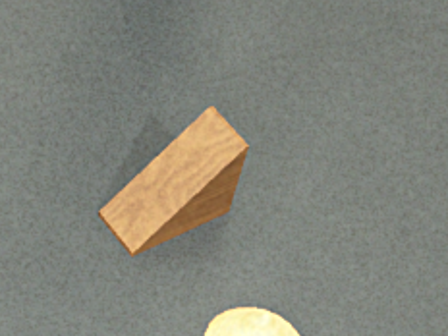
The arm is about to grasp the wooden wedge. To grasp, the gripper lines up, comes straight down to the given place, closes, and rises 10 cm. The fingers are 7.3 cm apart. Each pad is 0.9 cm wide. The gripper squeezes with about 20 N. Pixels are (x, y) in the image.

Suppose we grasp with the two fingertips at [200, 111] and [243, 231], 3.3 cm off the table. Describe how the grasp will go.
It's held firmly, and lifts cleanly.
